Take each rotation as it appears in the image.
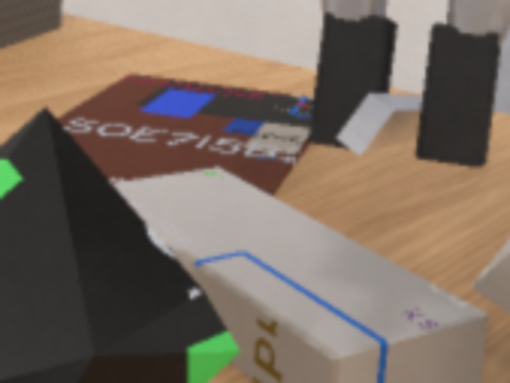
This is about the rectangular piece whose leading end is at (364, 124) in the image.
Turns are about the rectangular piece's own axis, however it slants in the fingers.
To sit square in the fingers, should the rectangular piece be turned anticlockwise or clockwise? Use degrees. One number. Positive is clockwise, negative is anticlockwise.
-29
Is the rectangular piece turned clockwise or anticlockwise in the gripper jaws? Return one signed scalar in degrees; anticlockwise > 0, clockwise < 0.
-29
